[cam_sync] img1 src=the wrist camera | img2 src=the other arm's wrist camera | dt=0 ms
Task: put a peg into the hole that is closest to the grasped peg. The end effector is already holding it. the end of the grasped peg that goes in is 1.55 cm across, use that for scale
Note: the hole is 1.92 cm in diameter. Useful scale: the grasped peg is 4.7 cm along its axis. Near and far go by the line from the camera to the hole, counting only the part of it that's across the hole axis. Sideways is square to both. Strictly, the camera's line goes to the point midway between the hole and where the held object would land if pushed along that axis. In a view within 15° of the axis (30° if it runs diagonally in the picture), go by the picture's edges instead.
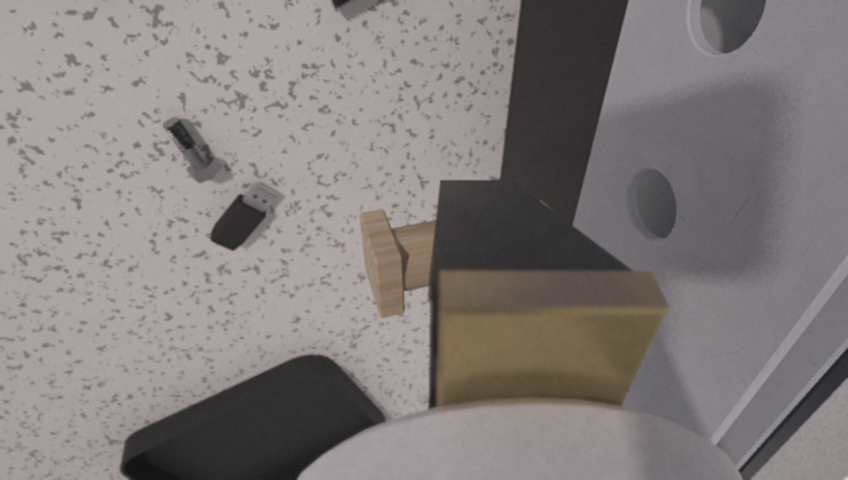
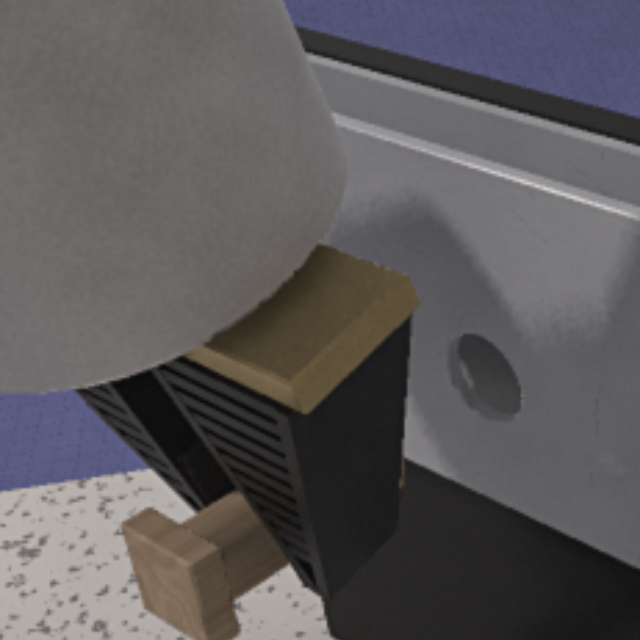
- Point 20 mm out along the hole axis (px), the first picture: (582, 216)
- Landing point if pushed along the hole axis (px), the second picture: (490, 379)
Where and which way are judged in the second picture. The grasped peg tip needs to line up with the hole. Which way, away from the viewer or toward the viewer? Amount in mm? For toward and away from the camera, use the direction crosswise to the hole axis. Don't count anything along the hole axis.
Away, 1.7 mm
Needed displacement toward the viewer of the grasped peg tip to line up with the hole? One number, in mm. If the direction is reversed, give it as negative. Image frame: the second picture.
-1.7
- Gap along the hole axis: 29.0 mm
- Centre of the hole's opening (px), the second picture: (482, 378)
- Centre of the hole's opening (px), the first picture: (649, 204)
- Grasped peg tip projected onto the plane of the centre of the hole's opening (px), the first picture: (648, 211)
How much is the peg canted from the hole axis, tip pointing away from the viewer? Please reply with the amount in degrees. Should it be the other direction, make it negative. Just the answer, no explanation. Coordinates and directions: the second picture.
1
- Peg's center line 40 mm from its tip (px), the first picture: (399, 259)
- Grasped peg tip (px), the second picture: (380, 452)
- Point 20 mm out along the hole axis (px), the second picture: (409, 427)
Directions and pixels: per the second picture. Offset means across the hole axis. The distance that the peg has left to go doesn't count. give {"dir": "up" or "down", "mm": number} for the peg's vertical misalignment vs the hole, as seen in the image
{"dir": "down", "mm": 1.0}
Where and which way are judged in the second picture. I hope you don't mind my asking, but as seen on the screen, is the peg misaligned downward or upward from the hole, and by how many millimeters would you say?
Downward, 1.0 mm
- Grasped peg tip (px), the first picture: (549, 229)
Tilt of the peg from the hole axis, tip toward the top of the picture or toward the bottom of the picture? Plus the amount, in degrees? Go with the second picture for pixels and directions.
Down, 1°
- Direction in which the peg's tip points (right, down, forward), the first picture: [0.96, -0.19, 0.21]
